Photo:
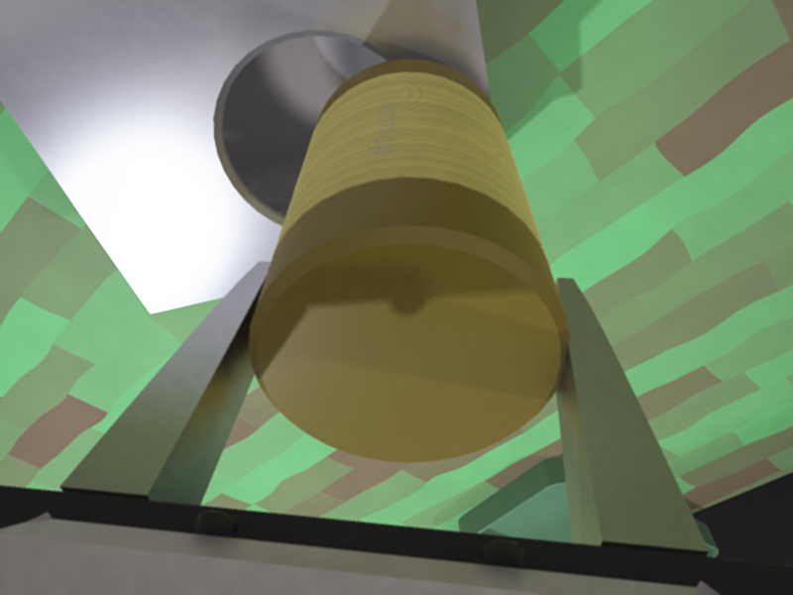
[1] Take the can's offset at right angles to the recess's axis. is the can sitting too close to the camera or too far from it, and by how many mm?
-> too far from the camera, 1.0 mm
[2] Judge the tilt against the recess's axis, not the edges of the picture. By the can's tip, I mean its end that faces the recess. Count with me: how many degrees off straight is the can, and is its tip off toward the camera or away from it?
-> 2 degrees, away from the camera.
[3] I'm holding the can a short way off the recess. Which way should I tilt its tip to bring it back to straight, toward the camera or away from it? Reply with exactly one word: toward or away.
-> toward
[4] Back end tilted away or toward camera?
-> toward
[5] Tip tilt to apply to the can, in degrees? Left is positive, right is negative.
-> +2°
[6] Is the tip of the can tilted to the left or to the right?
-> The tip is tilted to the right.
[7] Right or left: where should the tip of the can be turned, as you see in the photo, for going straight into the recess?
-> left
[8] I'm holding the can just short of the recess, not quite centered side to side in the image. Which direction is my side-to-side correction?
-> Leftward.
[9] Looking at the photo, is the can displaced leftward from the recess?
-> No
